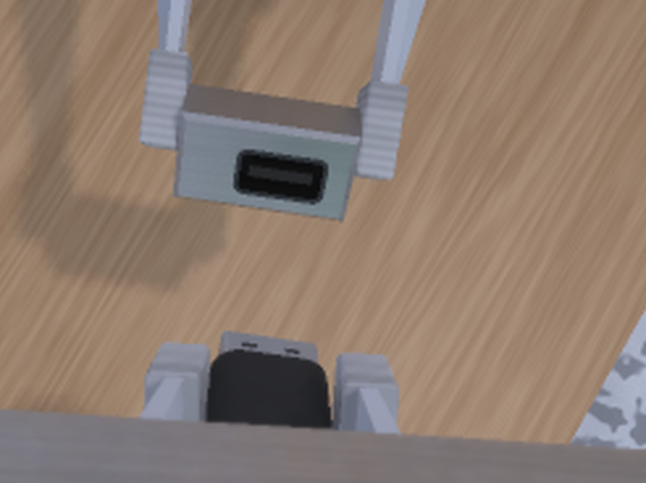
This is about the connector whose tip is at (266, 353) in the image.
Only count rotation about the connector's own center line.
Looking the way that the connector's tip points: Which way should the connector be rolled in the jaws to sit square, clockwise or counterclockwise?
Counterclockwise

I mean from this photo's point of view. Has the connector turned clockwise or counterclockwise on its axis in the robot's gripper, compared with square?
Clockwise

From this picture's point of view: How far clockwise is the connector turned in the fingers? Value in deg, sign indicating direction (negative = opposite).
+8.7
